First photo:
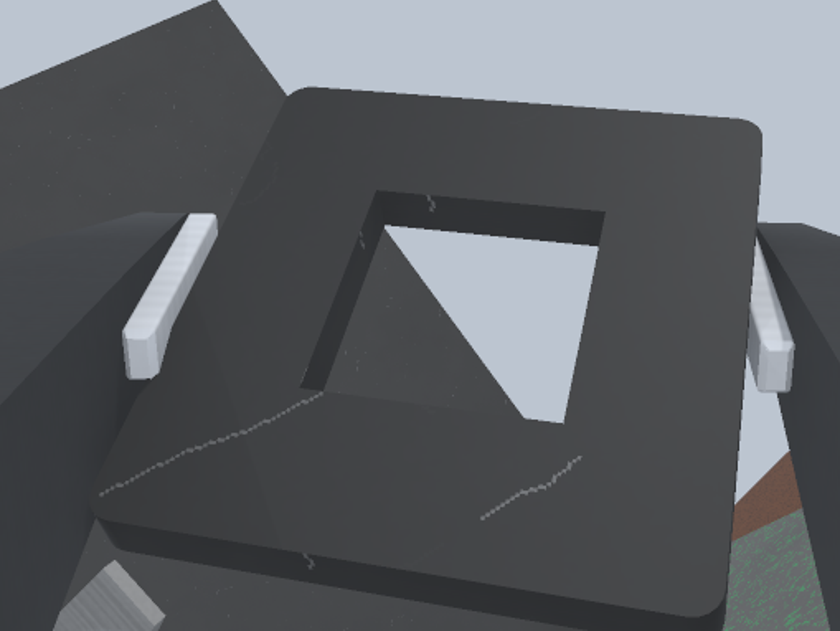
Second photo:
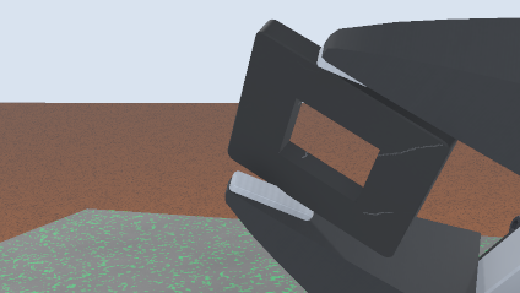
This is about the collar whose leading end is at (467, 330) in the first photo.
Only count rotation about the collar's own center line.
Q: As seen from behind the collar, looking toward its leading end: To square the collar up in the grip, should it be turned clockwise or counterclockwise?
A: Counterclockwise
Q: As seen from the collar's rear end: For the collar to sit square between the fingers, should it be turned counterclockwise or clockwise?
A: Counterclockwise
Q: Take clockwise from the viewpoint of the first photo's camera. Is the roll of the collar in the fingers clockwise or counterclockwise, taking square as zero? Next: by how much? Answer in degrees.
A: Clockwise, 11°
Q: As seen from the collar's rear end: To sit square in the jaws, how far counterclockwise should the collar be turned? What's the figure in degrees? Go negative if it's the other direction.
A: 11
